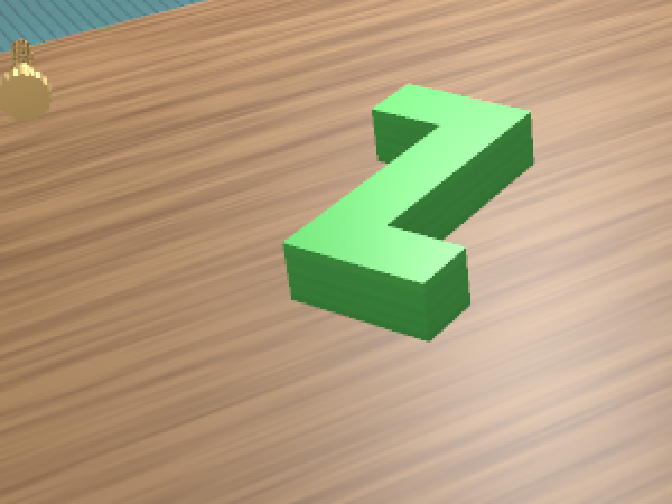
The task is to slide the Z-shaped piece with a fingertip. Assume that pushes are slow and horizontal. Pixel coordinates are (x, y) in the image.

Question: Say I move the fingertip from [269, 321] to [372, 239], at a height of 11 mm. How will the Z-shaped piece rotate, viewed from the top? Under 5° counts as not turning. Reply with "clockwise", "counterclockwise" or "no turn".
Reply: no turn
